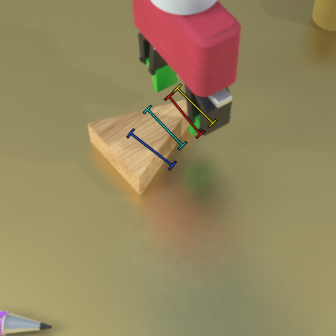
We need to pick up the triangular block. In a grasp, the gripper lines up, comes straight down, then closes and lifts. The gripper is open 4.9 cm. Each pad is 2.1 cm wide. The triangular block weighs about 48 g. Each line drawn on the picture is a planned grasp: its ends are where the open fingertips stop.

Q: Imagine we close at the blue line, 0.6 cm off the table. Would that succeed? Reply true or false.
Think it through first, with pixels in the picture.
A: Open fingertips: [130, 133] and [172, 165]
Way in: a finger hits the triangular block at [115, 123].
Answer: false
